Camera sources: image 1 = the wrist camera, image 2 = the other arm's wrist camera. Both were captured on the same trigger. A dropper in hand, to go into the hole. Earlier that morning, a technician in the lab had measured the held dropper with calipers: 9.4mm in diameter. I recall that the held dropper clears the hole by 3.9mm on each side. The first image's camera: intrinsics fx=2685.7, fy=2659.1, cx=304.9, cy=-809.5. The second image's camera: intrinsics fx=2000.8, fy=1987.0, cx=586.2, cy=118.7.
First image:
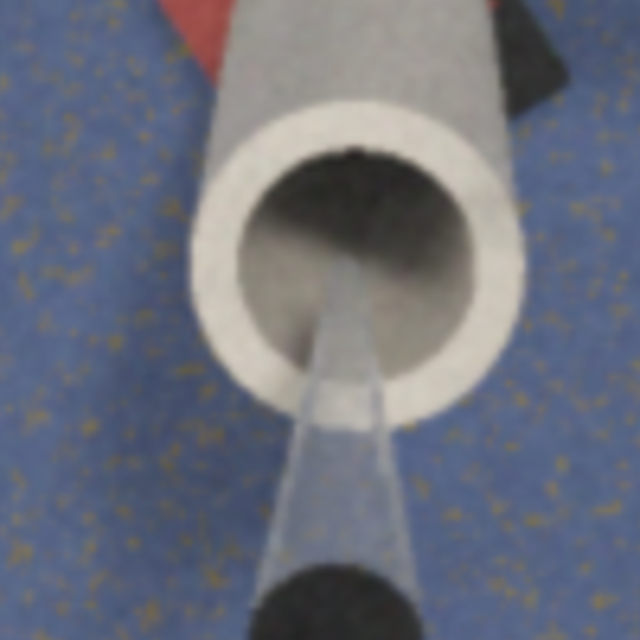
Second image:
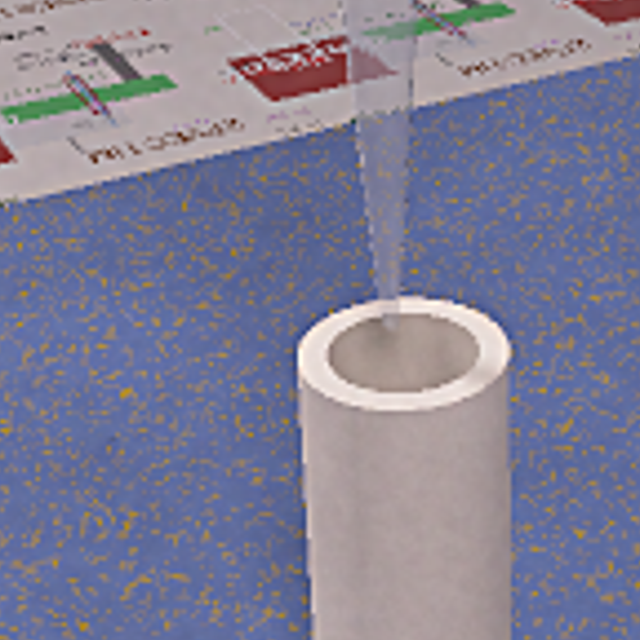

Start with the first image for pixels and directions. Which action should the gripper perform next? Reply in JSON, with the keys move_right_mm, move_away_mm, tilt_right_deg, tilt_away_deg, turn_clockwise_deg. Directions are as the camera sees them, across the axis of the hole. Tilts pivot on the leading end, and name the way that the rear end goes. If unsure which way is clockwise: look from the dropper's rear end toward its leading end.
{"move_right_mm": 0.7, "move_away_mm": 1.2, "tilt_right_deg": 0, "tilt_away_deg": 0, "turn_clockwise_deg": 0}
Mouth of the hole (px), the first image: [357, 265]
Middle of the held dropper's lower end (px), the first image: [346, 270]
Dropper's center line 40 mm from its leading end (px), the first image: [338, 563]
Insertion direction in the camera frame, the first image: [0.03, -0.01, 1.00]
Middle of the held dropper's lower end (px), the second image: [390, 325]
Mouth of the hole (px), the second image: [403, 351]
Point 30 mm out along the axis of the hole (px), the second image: [395, 112]
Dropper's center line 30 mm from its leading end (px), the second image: [381, 82]
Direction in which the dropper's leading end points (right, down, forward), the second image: [-0.01, 0.90, 0.43]
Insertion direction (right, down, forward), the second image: [-0.01, 0.90, 0.43]
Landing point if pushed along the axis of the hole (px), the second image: [391, 354]
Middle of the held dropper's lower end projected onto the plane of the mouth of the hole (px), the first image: [347, 248]
